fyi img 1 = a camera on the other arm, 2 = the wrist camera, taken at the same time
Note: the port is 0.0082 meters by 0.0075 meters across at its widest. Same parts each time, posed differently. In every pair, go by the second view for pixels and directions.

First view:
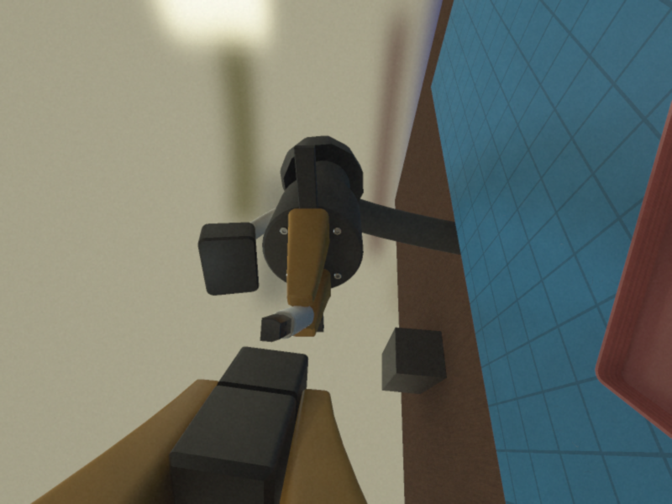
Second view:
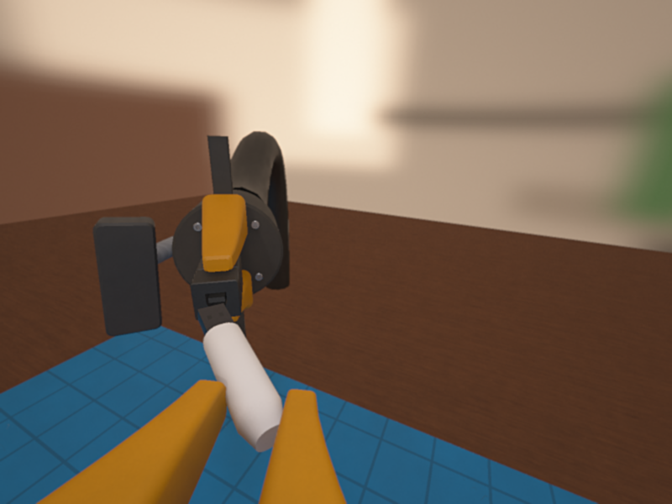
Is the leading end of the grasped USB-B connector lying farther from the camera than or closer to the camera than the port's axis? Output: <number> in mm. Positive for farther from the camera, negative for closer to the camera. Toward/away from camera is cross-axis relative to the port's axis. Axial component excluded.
-9.0
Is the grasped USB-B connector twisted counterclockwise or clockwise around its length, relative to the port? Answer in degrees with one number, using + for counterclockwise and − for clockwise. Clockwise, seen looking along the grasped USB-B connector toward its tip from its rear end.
-4
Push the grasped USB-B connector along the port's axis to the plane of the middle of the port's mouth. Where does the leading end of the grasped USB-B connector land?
[218, 281]
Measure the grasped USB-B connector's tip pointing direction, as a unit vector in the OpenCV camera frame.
[-0.58, -0.41, 0.70]

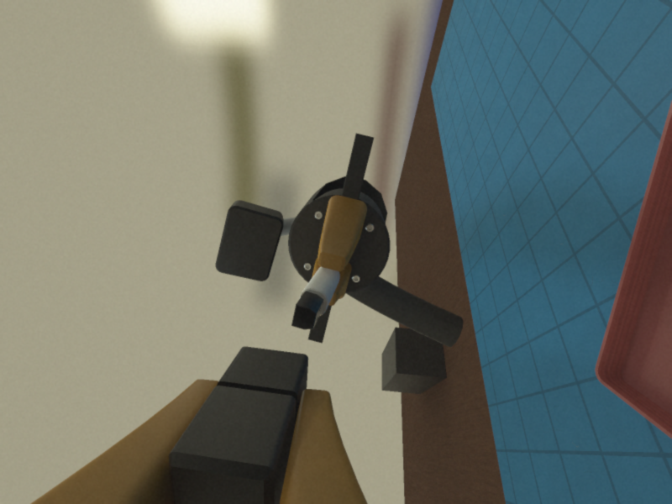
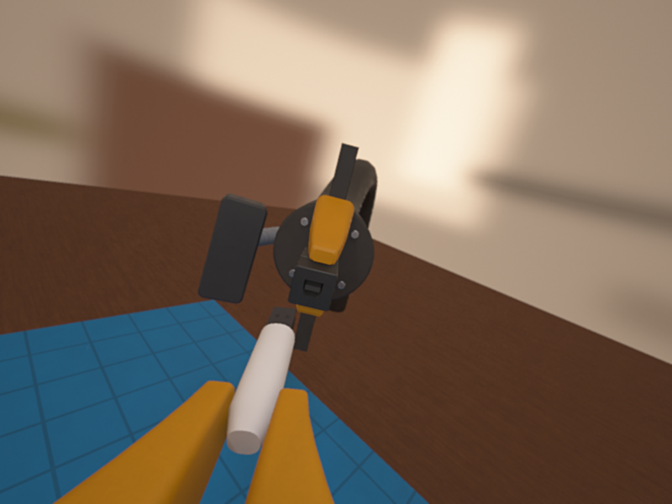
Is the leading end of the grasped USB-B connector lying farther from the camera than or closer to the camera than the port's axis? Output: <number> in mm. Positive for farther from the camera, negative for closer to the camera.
4.1
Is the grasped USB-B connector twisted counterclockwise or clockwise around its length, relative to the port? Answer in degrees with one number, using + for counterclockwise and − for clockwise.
8
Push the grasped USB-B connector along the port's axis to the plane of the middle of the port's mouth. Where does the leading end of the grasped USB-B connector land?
[294, 292]
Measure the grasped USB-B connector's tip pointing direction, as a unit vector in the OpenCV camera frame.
[0.02, -0.35, 0.94]

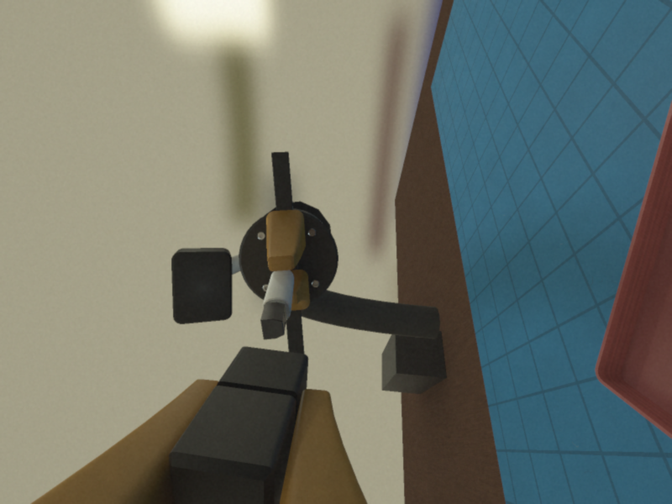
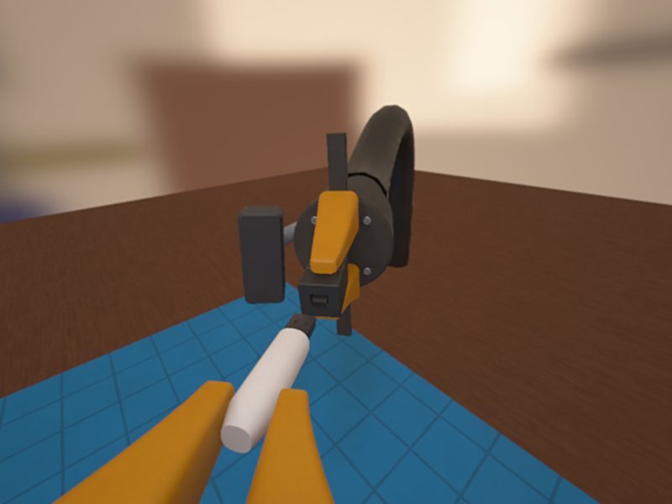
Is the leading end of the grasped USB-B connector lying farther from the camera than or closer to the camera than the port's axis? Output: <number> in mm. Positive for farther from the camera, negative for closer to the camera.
-7.3
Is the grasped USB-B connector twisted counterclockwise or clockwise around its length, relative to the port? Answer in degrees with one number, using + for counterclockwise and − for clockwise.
-8
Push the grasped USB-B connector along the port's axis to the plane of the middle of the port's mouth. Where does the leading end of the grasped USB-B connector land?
[318, 287]
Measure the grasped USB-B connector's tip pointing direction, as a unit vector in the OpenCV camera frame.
[0.20, -0.28, 0.94]
